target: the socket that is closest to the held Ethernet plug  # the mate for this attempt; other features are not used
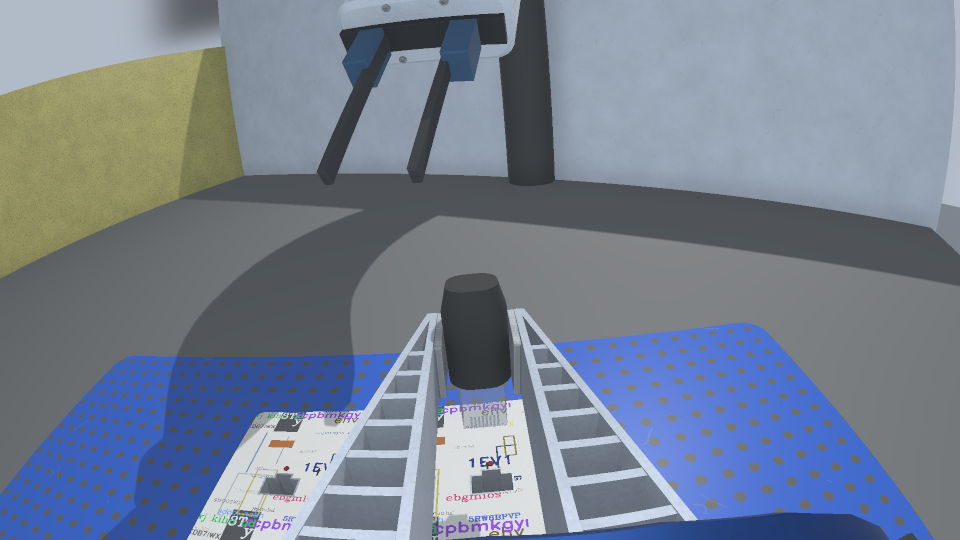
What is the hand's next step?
It's lined up and straight, so guide it straight in.
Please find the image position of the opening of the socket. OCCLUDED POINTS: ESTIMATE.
x=492, y=483
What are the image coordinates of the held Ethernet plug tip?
x=485, y=420
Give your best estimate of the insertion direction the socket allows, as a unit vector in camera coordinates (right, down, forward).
[0.08, 0.94, 0.34]
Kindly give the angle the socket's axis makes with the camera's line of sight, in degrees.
43 degrees
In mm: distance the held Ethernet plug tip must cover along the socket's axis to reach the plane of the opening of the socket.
25.5 mm
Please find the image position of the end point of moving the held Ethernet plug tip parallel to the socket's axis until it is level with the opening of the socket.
x=492, y=483
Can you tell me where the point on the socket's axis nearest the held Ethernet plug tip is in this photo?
x=485, y=419
